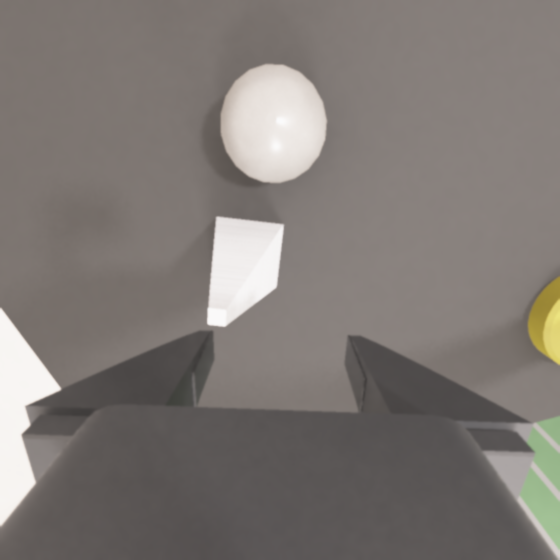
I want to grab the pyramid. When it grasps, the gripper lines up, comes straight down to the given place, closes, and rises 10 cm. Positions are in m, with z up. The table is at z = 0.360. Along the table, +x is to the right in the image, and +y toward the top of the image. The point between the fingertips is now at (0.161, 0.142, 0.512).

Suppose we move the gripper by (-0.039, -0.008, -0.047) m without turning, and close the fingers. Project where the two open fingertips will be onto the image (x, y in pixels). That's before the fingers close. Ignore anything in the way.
(156, 309) and (247, 312)

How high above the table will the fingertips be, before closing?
0.105 m

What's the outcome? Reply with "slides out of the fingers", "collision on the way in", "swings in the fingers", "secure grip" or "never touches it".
secure grip
